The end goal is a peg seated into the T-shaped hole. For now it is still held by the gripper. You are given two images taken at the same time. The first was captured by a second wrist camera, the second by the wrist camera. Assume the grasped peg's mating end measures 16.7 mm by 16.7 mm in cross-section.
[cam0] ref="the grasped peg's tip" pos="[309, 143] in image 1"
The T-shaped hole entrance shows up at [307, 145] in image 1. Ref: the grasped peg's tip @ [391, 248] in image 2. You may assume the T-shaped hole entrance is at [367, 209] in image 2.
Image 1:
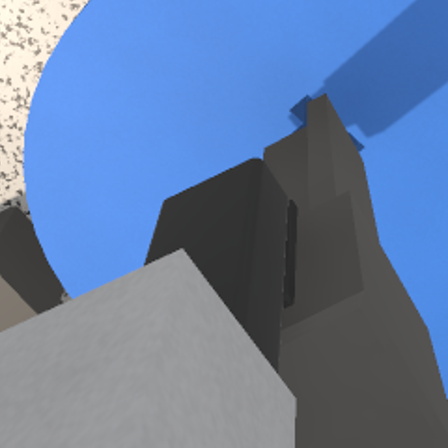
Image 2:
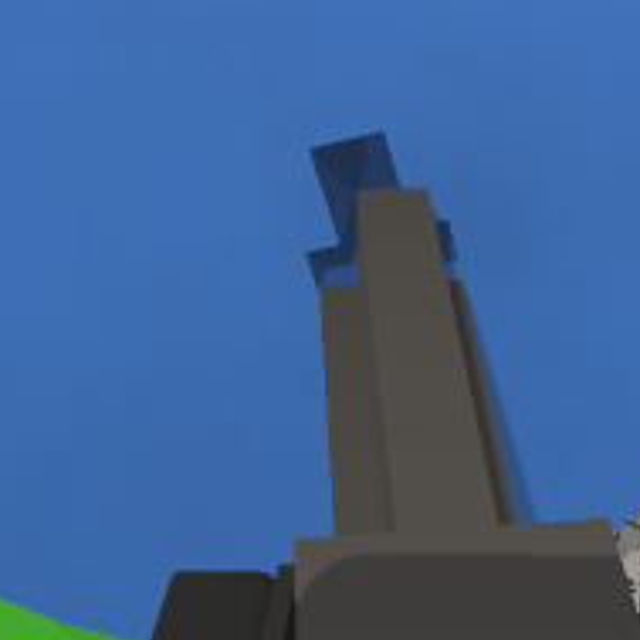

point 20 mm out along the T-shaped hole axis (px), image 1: [302, 199]
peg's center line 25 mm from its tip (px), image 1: [310, 190]
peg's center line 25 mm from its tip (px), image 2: [409, 369]
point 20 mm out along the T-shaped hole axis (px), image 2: [349, 272]
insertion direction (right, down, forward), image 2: [-0.03, -0.40, 0.91]
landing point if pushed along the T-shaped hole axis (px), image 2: [395, 230]
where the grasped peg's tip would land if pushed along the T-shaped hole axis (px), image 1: [310, 129]
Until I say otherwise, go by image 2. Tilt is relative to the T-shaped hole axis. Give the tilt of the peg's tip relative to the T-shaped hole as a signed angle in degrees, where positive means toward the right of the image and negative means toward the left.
-11°
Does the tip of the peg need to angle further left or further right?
Further right
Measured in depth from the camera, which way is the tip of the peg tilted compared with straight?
Toward the camera
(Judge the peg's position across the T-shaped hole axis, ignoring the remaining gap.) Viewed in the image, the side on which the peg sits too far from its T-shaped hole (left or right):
Right
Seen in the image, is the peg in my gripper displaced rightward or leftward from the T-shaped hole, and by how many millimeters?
Rightward, 3.8 mm
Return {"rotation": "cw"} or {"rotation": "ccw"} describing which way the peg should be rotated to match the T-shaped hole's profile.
{"rotation": "ccw"}
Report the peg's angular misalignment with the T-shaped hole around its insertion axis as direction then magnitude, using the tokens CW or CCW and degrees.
CW 16
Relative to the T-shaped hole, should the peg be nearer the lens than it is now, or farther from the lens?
Nearer
